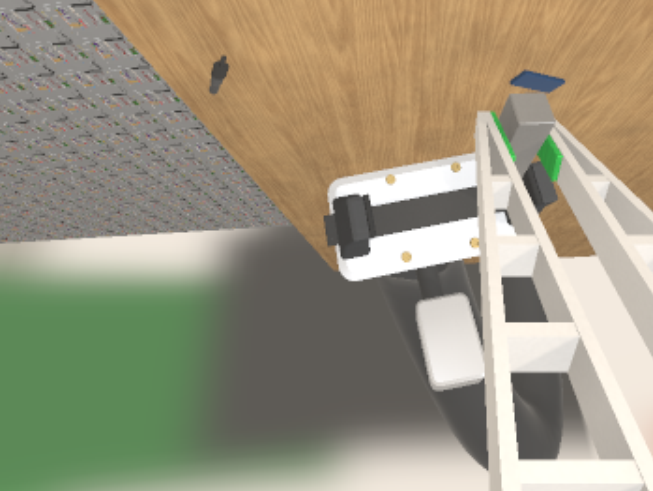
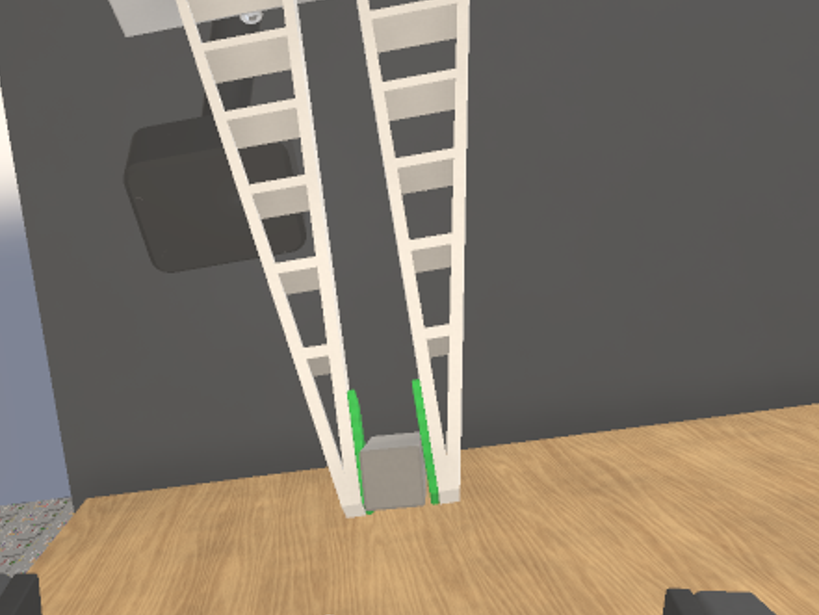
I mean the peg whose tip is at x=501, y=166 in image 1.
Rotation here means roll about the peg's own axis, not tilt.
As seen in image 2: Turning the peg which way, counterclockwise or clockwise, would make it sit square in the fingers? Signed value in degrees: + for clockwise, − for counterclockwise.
-3
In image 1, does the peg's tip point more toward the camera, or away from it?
away
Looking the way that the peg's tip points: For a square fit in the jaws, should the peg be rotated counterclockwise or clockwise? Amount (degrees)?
clockwise, 3°
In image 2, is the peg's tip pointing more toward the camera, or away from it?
toward
